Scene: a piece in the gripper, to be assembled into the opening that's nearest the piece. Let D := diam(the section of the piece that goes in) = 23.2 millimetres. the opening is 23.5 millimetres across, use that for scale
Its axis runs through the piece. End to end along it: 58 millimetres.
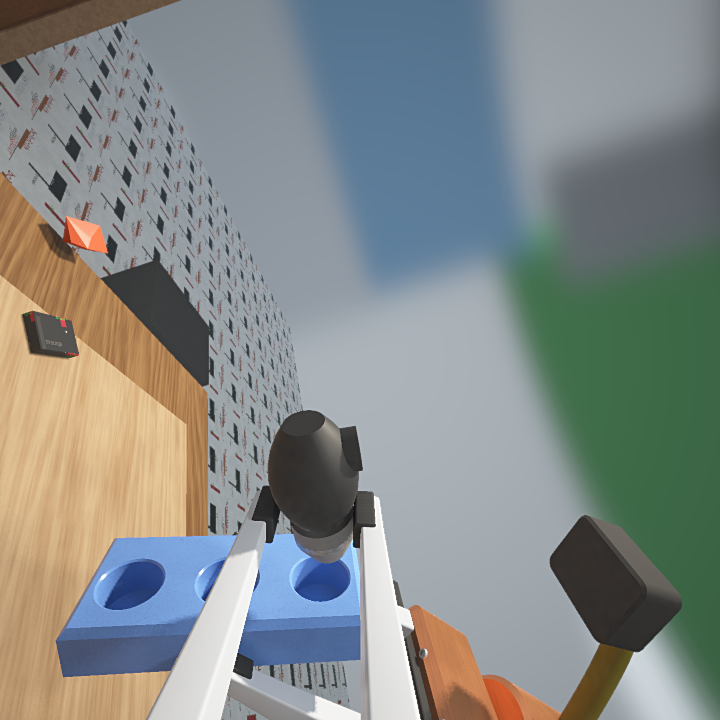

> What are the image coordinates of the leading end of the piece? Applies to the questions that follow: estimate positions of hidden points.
(329, 547)
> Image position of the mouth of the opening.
(320, 576)
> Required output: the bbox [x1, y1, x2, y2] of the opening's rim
[291, 555, 348, 600]
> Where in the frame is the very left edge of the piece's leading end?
(311, 549)
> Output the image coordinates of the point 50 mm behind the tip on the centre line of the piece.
(307, 442)
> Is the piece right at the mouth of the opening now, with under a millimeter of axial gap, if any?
No
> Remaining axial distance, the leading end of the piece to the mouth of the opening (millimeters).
20 mm
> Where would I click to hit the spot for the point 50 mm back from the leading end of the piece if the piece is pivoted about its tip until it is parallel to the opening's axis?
(335, 430)
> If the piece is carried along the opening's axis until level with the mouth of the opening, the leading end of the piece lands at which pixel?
(326, 589)
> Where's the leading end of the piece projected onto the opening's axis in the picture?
(322, 535)
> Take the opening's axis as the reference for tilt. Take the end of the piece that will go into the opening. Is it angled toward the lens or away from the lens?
Away from the lens
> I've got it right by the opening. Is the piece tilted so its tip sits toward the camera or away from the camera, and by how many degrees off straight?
Tip away from the camera, 8.4°
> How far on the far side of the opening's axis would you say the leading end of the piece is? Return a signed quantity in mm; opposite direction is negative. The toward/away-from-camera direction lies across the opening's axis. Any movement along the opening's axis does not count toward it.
-6
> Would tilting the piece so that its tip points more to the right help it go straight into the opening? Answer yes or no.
no
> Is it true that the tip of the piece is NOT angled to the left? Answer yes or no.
yes
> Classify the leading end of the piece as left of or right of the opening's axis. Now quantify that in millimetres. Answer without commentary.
Right, 3 mm
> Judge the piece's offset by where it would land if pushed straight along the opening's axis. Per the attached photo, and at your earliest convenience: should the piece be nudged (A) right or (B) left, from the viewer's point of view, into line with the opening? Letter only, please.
B
